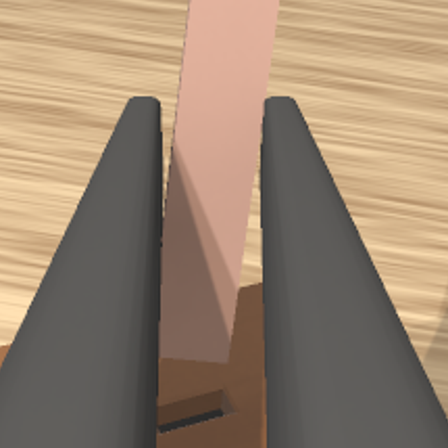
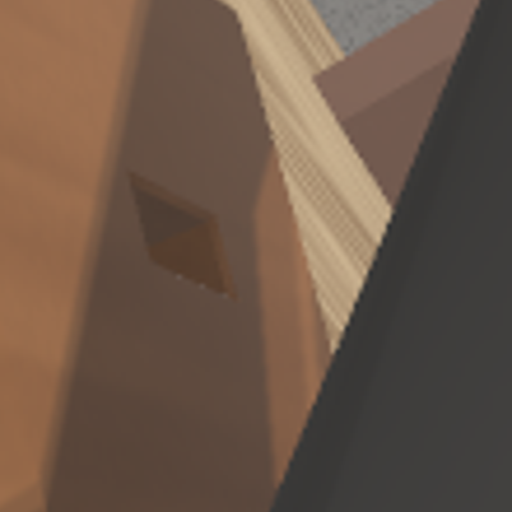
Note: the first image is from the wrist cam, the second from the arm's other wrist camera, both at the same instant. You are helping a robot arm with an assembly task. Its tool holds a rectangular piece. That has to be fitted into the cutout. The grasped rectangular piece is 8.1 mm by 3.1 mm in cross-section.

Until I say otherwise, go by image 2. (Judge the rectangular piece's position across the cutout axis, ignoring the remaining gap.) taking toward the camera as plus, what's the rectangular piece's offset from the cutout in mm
+1 mm
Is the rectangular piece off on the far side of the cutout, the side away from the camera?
No
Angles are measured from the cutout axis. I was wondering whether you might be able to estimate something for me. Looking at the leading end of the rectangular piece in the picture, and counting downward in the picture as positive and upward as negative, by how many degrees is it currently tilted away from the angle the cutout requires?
+9°
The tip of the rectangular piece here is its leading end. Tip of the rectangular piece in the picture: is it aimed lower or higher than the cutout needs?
lower
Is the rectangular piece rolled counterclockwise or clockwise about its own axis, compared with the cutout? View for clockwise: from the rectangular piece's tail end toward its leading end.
clockwise
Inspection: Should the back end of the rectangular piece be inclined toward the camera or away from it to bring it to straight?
The back end should be inclined 14° toward the camera.
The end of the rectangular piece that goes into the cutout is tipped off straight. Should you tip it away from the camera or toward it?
away
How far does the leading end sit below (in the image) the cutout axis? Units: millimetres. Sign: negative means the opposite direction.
0
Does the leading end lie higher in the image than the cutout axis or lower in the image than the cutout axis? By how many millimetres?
0 mm
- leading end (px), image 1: x=187, y=352
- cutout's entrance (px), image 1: x=192, y=408
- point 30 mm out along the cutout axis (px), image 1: x=207, y=184
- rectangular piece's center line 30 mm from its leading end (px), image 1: x=224, y=69
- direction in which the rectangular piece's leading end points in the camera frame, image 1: [-0.12, 0.93, 0.34]
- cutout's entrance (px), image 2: x=184, y=237
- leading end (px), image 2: x=360, y=157
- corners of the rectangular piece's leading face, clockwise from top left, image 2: x=311, y=77, x=381, y=188, x=408, y=235, x=338, y=124
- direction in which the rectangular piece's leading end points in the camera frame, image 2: [-0.85, 0.51, -0.15]
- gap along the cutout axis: 9 mm
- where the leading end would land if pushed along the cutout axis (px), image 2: x=175, y=232
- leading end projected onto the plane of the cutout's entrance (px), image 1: x=183, y=410
